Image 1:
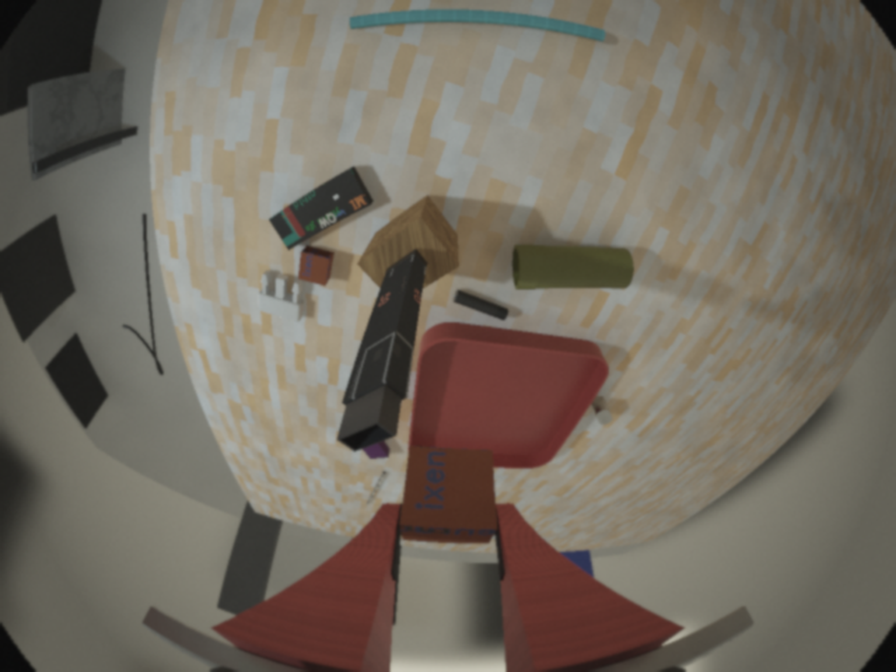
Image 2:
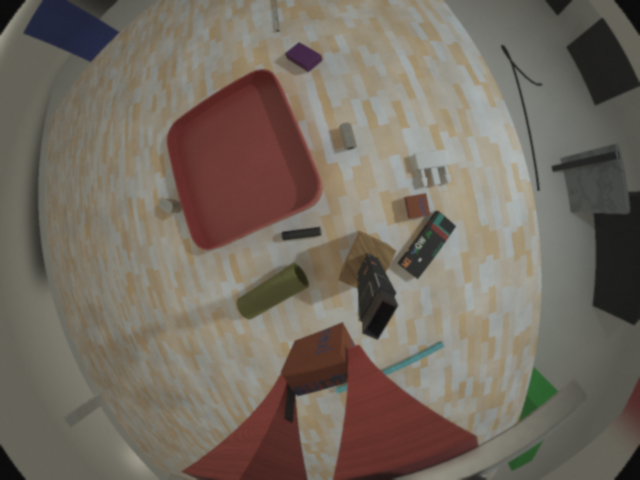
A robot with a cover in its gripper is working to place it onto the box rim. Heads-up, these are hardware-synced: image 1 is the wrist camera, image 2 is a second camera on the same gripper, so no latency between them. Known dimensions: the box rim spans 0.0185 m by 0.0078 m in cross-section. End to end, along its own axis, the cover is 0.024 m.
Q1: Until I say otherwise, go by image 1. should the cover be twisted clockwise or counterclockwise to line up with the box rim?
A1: counterclockwise
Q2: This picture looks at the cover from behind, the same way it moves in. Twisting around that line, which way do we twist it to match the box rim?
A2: Counterclockwise.
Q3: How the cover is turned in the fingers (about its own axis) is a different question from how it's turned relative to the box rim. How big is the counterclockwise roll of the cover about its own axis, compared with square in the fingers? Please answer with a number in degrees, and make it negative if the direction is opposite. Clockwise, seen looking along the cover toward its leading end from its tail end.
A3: -3
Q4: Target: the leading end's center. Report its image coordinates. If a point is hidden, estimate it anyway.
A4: [449, 459]
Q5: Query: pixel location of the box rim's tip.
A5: [365, 438]
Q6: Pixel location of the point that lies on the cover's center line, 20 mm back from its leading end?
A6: [447, 522]
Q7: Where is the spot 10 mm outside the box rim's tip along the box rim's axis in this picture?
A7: [359, 467]
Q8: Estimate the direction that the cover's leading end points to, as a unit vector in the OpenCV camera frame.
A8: [0.03, -0.60, 0.80]
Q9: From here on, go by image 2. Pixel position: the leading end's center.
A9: [324, 342]
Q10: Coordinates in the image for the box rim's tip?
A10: [380, 320]
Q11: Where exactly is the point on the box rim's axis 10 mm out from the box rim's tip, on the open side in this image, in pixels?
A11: [382, 330]
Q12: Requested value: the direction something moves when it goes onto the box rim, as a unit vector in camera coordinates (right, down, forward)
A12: [0.15, -0.10, 0.98]
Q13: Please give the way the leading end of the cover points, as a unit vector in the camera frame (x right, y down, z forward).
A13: [0.12, -0.11, 0.99]
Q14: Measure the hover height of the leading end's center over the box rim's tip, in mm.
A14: 4.2 mm
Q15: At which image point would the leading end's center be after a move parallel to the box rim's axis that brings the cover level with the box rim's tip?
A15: [325, 338]
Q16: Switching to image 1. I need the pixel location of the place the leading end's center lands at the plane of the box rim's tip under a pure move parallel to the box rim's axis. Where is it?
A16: [449, 447]
